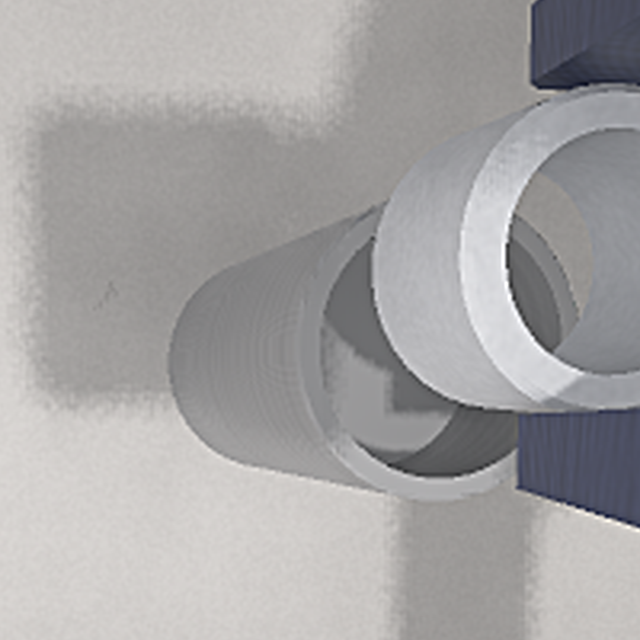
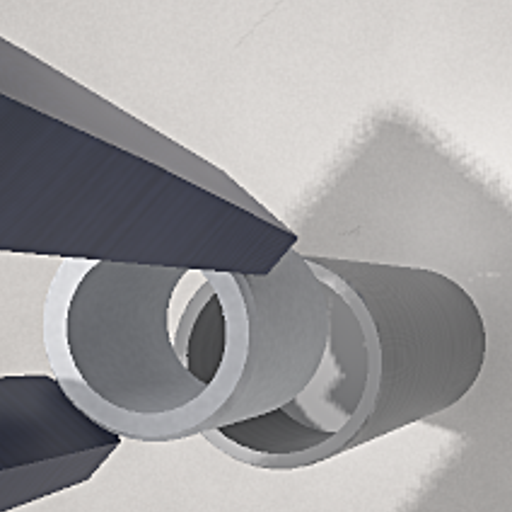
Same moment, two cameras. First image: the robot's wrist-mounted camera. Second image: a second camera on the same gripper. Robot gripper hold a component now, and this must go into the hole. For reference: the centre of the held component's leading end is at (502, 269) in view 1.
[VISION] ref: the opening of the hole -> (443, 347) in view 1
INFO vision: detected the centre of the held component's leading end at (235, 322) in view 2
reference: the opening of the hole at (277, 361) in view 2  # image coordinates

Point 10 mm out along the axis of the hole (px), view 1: (495, 342)
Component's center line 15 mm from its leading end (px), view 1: (608, 254)
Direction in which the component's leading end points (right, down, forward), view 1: [-0.22, -0.14, 0.97]
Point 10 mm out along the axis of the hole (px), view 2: (238, 367)
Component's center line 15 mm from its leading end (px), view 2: (152, 330)
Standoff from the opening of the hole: 14.5 mm
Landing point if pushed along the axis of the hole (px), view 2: (292, 319)
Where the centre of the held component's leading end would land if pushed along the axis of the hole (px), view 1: (425, 286)
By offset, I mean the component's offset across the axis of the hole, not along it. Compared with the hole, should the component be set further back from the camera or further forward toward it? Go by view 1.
Further back
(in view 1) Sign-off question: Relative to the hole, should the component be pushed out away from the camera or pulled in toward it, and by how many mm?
Out away from the camera, 1.1 mm
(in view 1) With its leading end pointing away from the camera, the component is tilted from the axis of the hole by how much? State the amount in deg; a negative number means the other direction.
0
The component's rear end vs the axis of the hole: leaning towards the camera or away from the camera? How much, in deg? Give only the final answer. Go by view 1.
0 degrees
